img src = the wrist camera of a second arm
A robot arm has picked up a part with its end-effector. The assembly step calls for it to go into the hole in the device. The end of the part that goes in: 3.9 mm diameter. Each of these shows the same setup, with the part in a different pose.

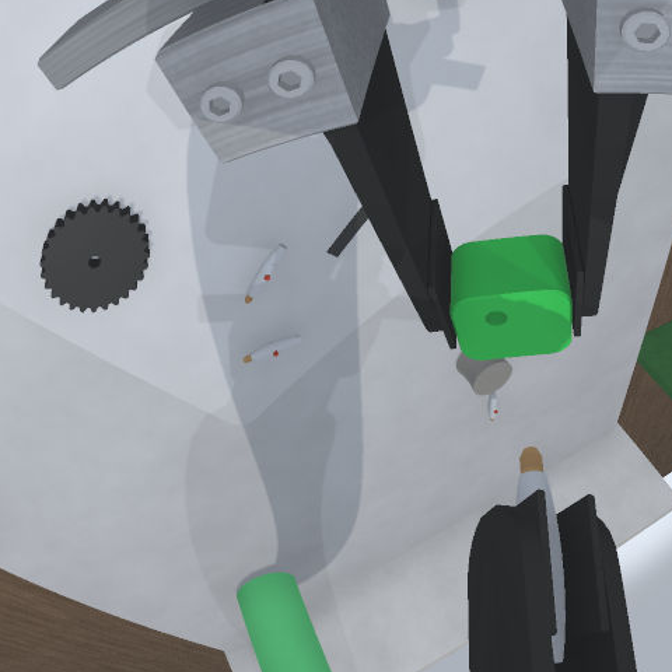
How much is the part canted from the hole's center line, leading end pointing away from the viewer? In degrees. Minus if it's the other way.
0

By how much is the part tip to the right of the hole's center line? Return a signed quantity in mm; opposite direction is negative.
5

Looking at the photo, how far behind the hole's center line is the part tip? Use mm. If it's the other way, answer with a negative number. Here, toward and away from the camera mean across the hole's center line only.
2

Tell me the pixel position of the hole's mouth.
(496, 318)

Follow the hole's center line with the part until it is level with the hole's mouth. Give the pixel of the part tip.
(520, 323)

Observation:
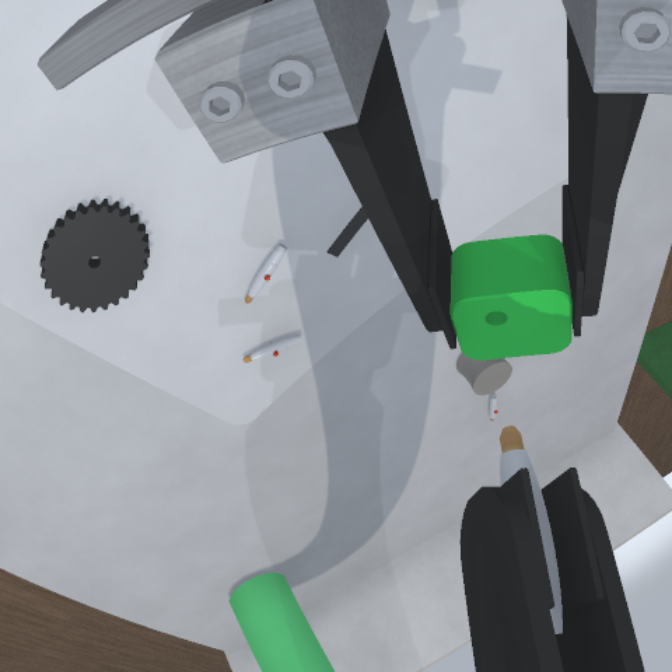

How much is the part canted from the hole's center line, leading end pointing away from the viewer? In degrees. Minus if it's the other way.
-3

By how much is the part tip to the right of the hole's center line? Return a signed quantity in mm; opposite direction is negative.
1

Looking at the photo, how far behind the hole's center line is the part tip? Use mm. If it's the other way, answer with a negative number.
2

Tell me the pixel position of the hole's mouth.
(496, 318)

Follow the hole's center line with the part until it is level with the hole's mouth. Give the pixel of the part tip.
(502, 324)

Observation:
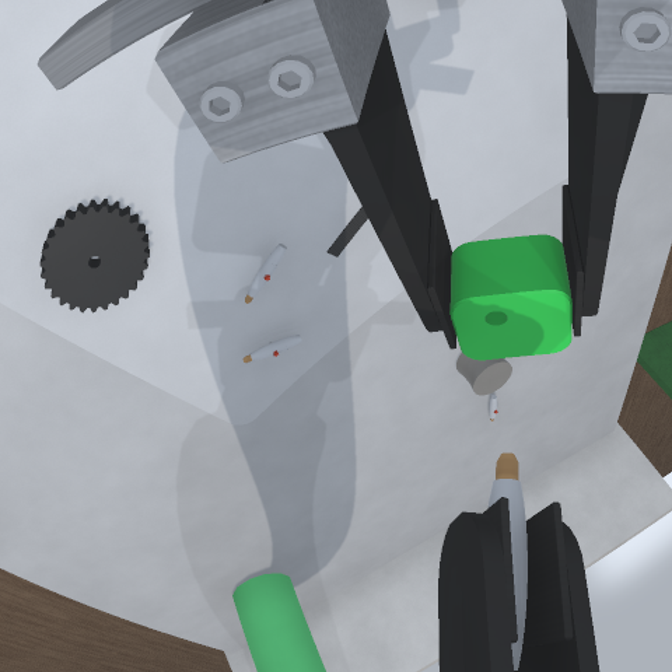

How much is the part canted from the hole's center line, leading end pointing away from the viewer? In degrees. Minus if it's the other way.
-5

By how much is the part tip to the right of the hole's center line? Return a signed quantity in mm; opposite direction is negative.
1

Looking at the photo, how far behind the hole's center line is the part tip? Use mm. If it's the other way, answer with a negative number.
2

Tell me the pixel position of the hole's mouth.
(496, 318)

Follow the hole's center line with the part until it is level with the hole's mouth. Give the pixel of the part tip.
(500, 324)

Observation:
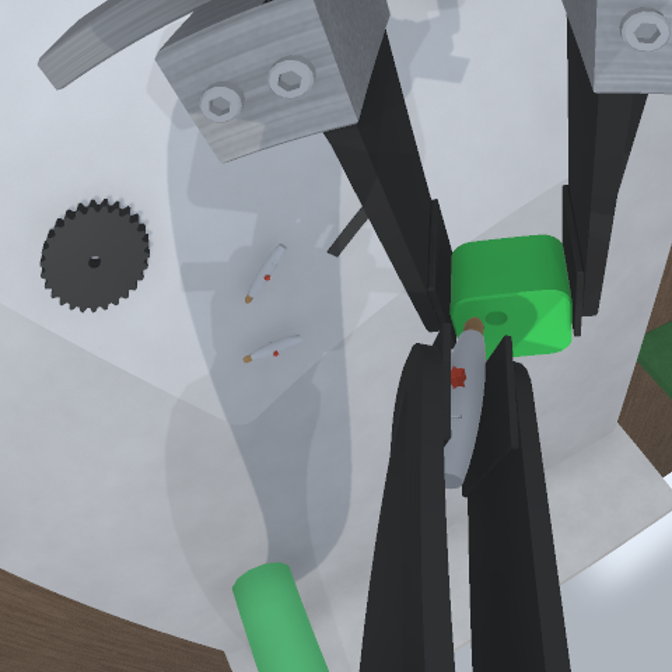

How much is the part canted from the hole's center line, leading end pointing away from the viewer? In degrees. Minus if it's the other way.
9

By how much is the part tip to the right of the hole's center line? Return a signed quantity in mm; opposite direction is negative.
-4

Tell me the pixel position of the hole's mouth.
(496, 318)

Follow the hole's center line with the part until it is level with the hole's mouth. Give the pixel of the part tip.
(475, 320)

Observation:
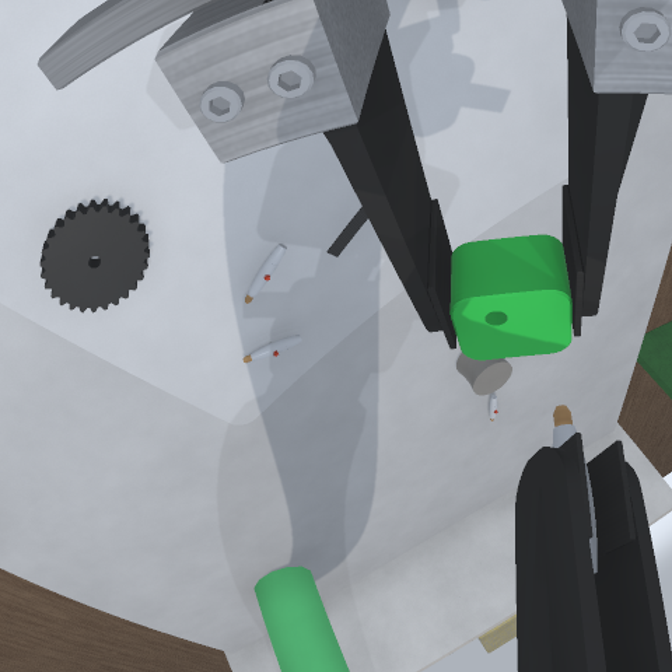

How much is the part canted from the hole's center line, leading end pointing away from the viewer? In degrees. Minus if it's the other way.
-7

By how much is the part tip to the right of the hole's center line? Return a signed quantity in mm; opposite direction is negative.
11

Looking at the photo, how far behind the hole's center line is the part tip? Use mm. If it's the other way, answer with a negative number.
19

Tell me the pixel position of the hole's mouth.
(496, 318)

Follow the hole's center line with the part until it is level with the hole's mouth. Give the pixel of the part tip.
(556, 366)

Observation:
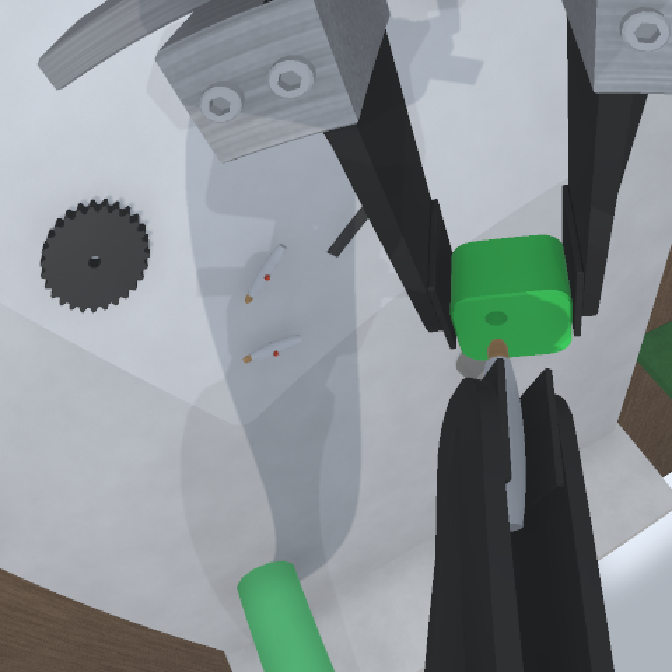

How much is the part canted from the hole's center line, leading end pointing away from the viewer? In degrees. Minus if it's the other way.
0

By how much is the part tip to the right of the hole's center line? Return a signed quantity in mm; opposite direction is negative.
0

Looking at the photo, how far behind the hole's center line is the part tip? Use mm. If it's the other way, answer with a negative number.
0

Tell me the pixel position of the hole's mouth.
(496, 318)

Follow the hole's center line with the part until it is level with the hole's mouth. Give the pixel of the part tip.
(496, 318)

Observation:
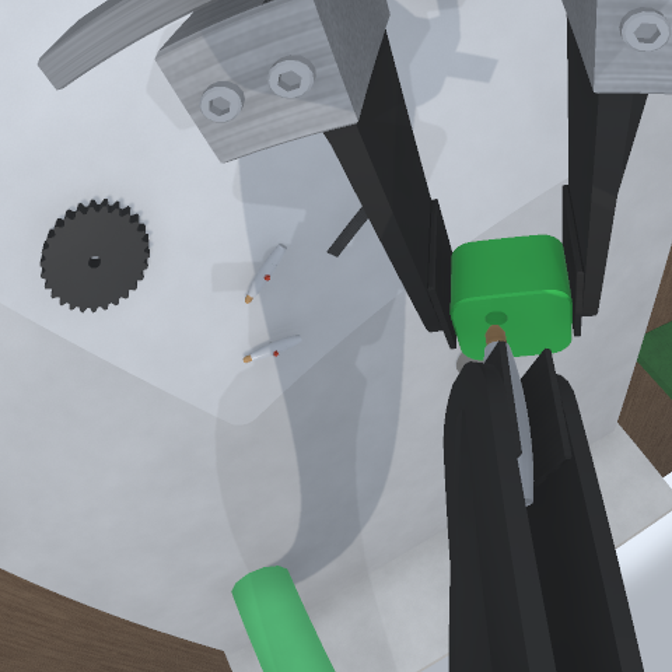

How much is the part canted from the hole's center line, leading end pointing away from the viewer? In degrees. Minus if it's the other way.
0

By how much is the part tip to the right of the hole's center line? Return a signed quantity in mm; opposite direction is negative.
0

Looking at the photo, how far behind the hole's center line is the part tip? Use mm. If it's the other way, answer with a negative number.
1

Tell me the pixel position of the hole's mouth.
(496, 318)

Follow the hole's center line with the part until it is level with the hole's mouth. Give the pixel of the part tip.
(494, 321)

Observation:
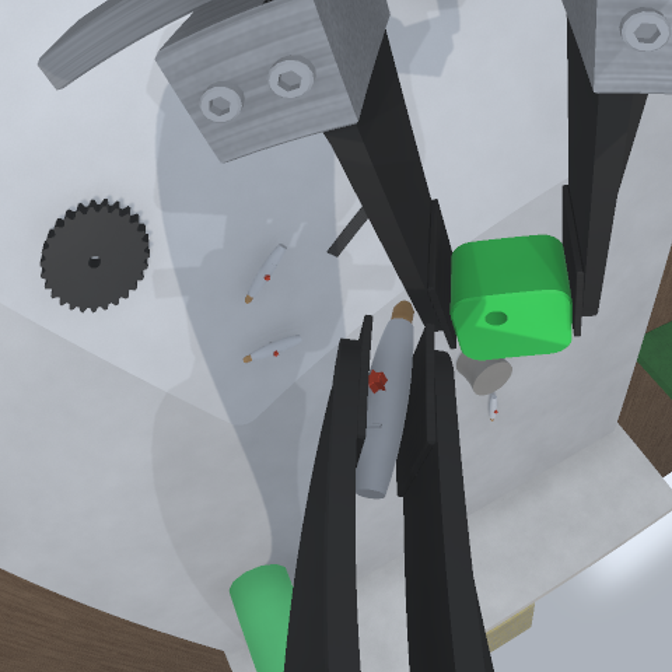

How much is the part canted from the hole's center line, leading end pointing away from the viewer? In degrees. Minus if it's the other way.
-3

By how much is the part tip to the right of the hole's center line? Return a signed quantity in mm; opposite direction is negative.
-17

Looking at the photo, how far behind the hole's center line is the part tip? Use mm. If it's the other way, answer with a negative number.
-6

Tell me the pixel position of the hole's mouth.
(496, 318)

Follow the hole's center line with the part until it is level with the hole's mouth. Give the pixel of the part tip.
(405, 297)
